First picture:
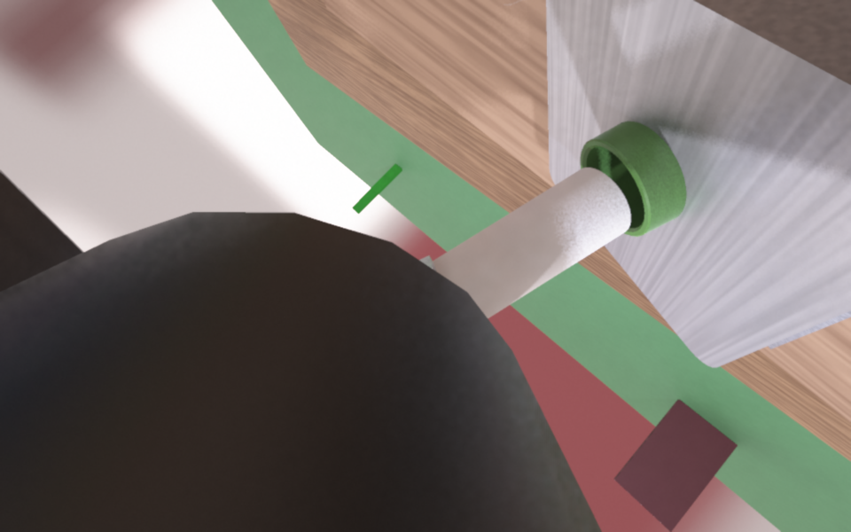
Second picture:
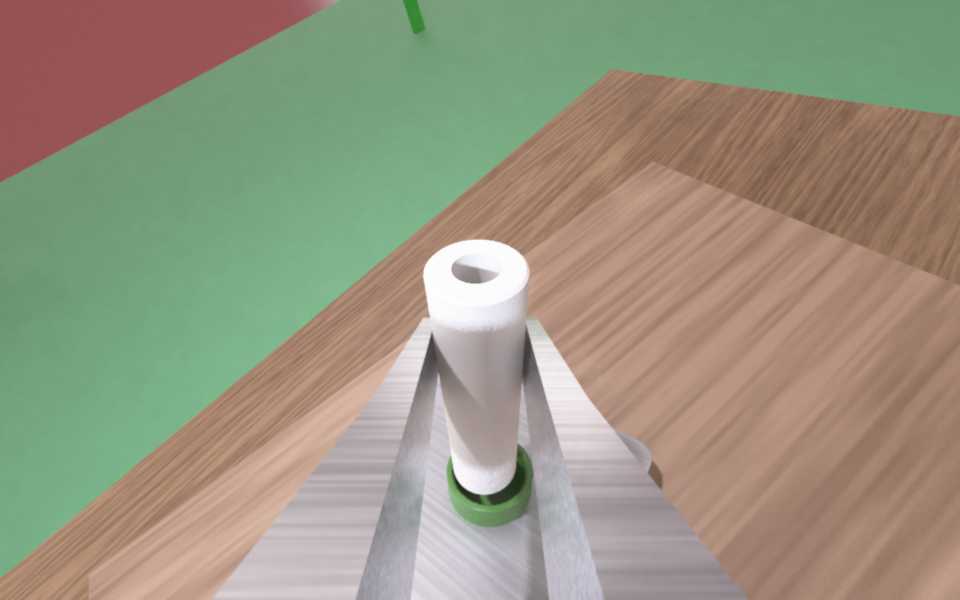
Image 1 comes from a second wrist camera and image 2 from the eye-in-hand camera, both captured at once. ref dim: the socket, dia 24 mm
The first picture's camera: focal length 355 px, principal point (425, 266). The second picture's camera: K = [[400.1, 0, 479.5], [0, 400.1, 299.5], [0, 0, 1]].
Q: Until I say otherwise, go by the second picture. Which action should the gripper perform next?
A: Tilt the held tube's back end 8° farther from the camera, pivoting on its tip. Shift the held tube 2 mm right. Then guide it straight in.
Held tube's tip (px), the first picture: (600, 201)
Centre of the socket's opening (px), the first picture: (610, 189)
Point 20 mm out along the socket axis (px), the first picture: (542, 225)
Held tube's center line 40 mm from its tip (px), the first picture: (474, 280)
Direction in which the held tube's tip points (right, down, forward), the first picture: [0.85, -0.53, 0.04]
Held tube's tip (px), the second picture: (484, 462)
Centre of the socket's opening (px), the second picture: (489, 468)
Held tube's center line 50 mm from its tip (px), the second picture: (480, 365)
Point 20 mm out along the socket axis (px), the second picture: (489, 429)
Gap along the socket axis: 4 mm
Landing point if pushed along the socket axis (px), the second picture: (484, 468)
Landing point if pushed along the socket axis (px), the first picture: (612, 195)
